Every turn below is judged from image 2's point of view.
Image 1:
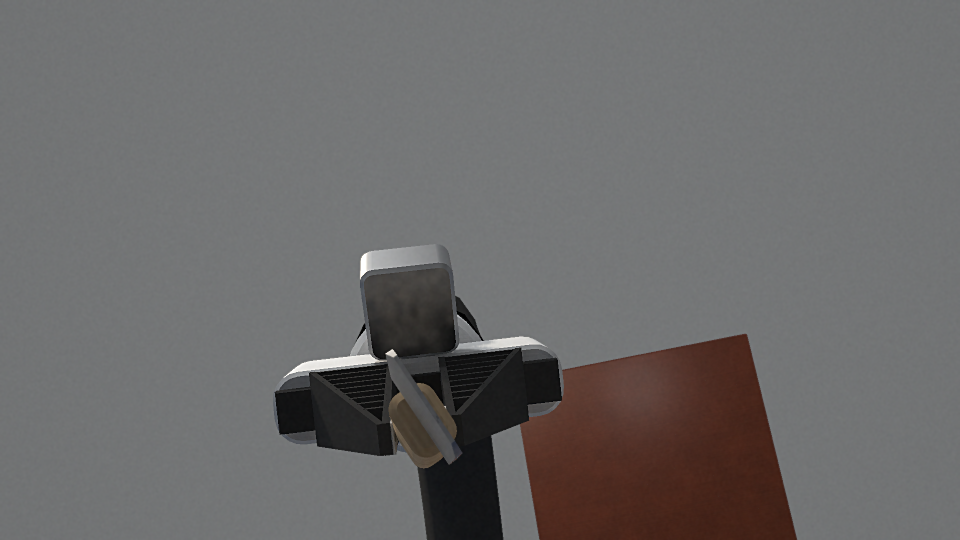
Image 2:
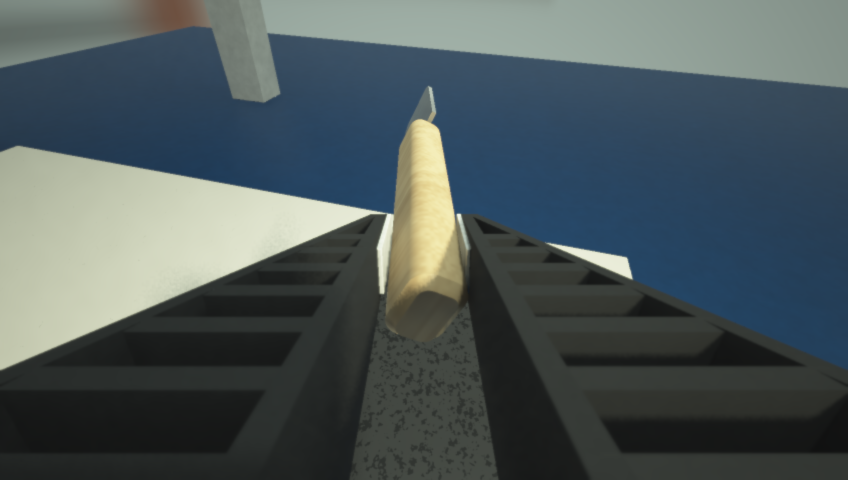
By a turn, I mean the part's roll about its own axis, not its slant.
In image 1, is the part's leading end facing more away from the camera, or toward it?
toward
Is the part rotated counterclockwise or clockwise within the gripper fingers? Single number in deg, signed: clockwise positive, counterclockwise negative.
+28
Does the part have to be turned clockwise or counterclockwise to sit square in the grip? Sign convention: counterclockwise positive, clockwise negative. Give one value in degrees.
+28
